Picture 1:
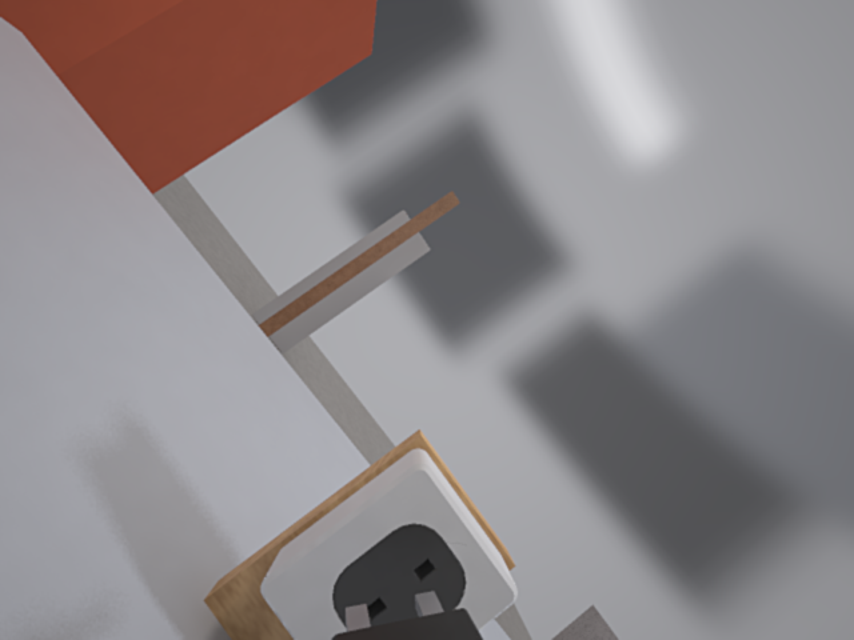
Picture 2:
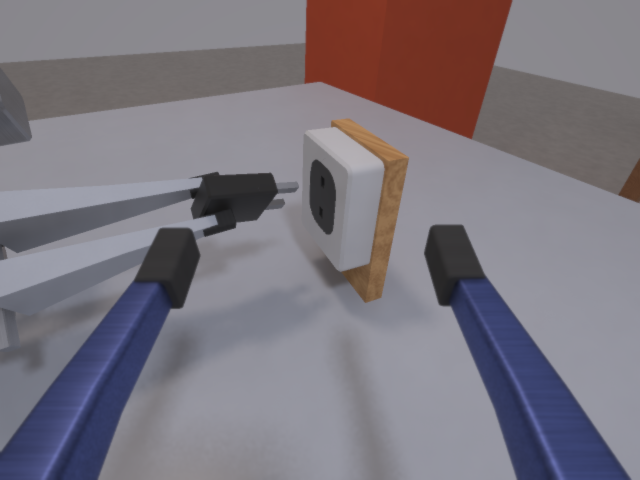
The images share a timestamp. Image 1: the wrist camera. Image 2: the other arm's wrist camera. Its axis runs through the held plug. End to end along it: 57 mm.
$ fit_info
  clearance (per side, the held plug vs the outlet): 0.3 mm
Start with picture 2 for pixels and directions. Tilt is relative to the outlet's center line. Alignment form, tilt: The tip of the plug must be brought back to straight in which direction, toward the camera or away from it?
The tip must be brought back 10° toward the camera.

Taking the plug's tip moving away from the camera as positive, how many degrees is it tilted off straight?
10°

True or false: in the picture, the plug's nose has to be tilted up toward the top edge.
True

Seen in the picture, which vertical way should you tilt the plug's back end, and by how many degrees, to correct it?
Down, 5°

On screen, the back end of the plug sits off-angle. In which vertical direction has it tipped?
Up

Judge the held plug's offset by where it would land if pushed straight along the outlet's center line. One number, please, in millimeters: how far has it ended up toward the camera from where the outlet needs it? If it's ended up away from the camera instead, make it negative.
-5.3 mm

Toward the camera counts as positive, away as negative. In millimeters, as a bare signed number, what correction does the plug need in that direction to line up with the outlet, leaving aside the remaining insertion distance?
5.3

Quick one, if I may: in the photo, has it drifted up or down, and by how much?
Up, 5.3 mm

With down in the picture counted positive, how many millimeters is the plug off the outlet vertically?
-5.3 mm

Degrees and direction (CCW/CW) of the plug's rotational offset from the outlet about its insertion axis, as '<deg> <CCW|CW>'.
35 CW

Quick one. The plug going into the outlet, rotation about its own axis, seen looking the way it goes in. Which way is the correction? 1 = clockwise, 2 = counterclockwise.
2

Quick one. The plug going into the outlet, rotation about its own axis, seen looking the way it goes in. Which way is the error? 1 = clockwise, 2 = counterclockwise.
1
